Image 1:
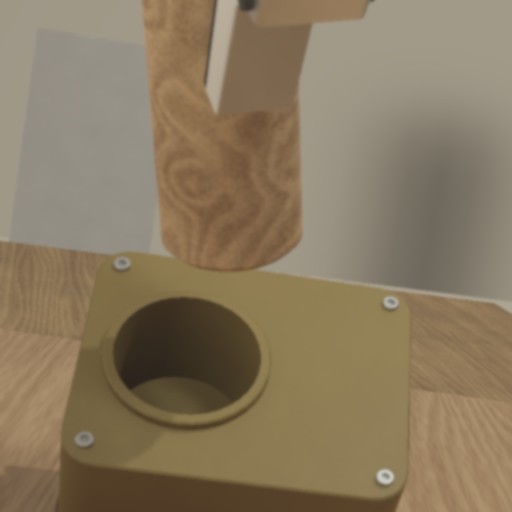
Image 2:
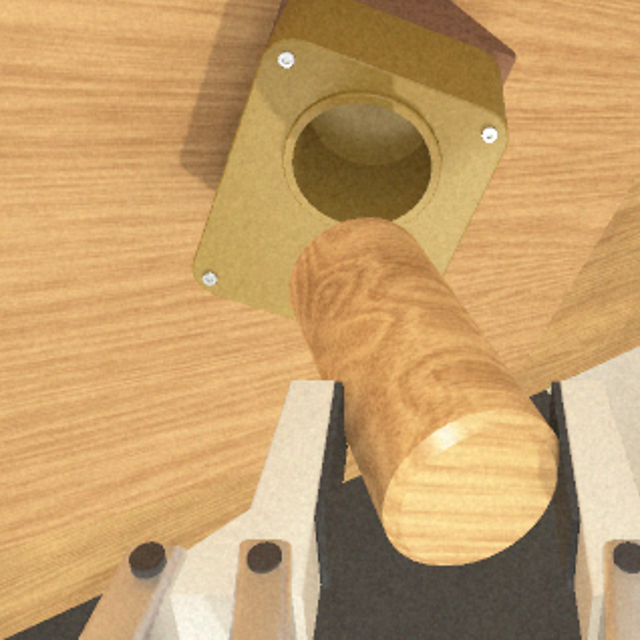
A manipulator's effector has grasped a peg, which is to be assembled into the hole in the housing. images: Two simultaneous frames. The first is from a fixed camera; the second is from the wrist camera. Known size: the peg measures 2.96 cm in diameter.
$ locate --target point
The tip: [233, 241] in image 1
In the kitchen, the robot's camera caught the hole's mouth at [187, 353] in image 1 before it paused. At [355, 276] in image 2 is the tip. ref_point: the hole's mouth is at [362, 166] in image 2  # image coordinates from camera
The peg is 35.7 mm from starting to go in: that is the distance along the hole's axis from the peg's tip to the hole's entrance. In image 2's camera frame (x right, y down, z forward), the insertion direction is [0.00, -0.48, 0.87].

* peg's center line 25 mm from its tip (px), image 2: [392, 342]
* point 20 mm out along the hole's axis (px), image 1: [195, 298]
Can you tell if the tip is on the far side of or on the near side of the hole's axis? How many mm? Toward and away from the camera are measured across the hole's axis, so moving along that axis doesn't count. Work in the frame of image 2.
6.6 mm to the far side
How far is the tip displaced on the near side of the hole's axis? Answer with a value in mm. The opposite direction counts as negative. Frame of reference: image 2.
-6.6
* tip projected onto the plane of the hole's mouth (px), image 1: [215, 344]
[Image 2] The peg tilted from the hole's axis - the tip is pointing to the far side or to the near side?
far side
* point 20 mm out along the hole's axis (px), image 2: [354, 209]
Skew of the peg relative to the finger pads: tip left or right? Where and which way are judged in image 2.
left
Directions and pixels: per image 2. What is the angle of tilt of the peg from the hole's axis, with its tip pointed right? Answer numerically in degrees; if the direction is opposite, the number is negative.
-20
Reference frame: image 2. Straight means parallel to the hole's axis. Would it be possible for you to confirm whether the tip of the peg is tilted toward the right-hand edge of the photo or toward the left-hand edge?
It is tilted toward the left-hand edge.
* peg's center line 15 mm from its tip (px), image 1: [229, 177]
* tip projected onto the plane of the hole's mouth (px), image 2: [368, 191]
